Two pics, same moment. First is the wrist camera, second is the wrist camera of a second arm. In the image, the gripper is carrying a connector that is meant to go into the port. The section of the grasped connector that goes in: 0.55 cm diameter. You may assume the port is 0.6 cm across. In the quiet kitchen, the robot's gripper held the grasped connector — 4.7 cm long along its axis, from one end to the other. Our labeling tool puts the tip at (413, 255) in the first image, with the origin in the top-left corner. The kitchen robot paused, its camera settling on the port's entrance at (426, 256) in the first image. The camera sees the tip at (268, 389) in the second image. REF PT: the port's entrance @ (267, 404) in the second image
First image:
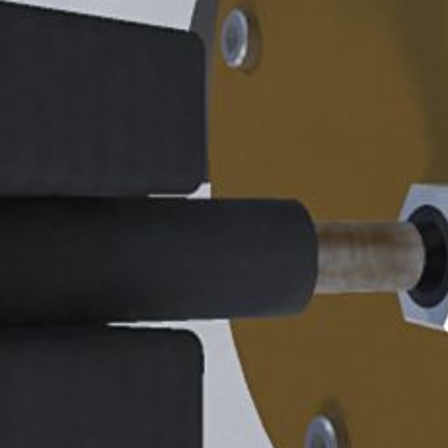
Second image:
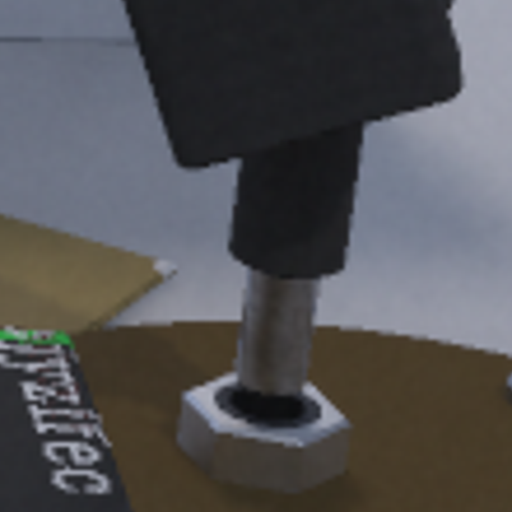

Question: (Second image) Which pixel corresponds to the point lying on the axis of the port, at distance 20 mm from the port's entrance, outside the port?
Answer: (301, 160)
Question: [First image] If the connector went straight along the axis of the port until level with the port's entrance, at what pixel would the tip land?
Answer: (427, 255)
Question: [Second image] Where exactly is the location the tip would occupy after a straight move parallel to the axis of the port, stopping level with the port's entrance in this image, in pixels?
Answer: (266, 405)
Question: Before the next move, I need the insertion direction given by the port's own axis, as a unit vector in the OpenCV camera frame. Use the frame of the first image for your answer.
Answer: [0.82, 0.01, 0.58]
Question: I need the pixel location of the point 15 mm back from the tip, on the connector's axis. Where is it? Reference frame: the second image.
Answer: (293, 206)
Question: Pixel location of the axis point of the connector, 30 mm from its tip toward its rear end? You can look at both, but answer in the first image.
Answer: (41, 260)
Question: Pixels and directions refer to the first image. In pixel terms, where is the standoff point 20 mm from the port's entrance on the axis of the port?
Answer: (194, 259)
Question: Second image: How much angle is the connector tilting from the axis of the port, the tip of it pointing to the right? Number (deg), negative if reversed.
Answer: 0
